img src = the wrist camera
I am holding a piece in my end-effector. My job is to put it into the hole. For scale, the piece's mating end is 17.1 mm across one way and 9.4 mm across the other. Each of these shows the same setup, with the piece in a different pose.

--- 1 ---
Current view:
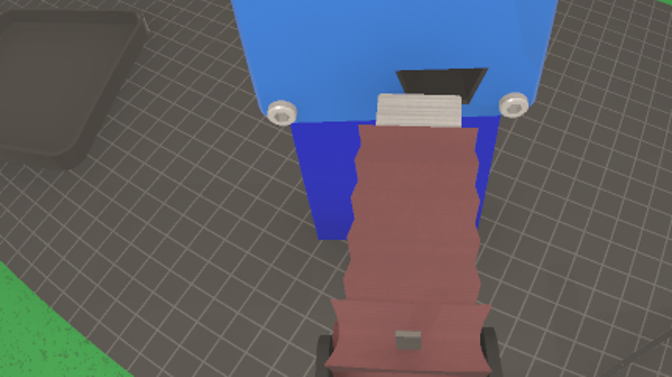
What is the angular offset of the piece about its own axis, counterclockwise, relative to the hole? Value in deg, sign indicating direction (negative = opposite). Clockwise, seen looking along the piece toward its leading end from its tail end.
+1
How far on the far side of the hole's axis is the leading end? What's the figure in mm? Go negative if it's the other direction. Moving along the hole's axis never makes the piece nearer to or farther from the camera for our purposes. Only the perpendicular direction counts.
+1.6
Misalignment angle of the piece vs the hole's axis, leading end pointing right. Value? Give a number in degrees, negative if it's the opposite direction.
+6
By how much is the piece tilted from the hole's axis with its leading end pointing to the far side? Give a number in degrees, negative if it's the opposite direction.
-7
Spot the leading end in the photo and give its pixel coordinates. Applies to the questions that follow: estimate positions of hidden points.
[419, 106]
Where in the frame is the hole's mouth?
[441, 87]

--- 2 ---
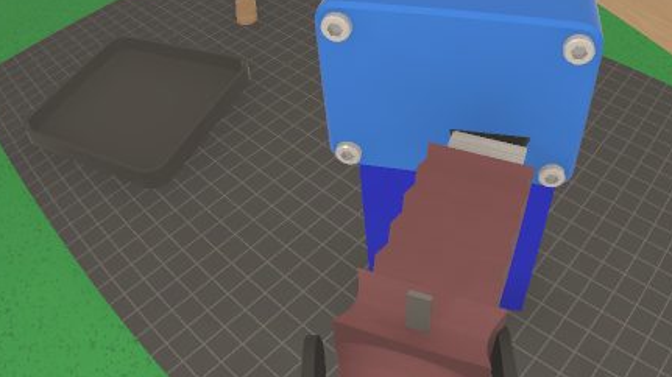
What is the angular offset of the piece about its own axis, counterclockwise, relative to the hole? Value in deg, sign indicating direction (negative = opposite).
-1
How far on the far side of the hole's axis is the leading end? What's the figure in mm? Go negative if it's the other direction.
-5.3
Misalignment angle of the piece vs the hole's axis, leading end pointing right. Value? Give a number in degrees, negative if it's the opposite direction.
+9
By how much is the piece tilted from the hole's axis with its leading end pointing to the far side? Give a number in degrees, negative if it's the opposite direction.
0
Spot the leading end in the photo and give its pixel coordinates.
[488, 153]
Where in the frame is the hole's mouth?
[488, 150]

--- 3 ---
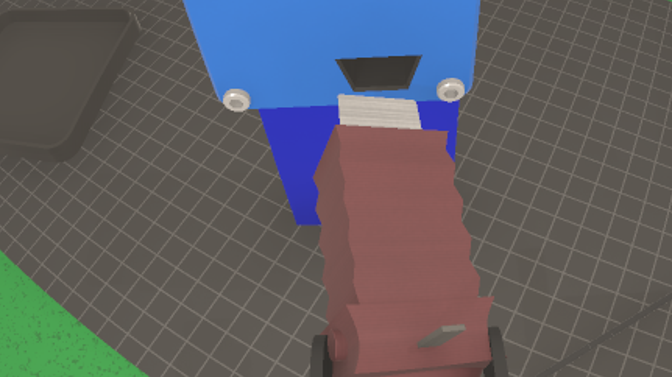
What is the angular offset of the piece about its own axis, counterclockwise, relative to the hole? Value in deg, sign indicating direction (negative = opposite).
-20
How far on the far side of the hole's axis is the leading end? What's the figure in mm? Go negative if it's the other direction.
-2.5
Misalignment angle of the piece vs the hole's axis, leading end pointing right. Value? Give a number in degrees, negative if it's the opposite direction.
-6
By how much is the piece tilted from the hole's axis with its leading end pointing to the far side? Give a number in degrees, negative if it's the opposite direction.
-6
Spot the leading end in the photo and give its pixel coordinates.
[370, 109]
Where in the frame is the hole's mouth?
[379, 74]

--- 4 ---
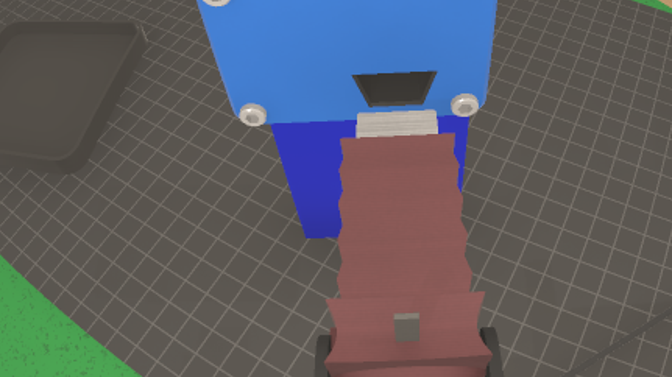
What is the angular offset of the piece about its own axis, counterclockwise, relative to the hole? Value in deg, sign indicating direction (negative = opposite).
0
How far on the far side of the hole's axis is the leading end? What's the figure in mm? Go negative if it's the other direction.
0.0
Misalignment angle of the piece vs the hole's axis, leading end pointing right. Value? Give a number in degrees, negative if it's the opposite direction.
0
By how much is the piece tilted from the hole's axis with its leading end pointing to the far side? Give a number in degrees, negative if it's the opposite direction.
0
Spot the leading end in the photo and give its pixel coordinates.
[396, 124]
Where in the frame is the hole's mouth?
[395, 89]

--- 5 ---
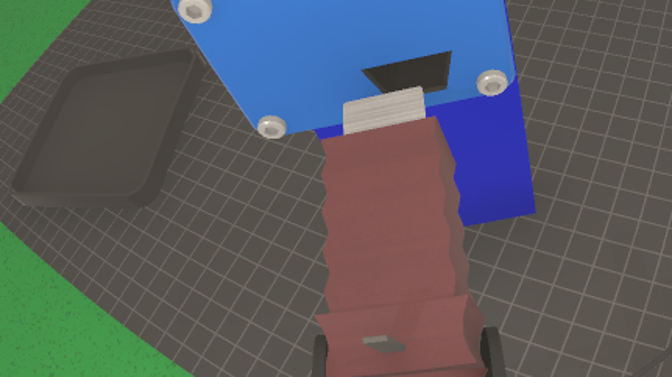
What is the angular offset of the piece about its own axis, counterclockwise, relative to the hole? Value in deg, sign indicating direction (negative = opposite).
+1
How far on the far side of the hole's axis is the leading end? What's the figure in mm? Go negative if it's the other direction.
+2.6
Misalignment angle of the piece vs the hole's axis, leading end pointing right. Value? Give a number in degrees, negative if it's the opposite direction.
-2
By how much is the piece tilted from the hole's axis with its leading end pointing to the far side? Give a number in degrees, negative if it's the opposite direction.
-8
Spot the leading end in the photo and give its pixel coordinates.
[388, 105]
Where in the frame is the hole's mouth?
[412, 78]
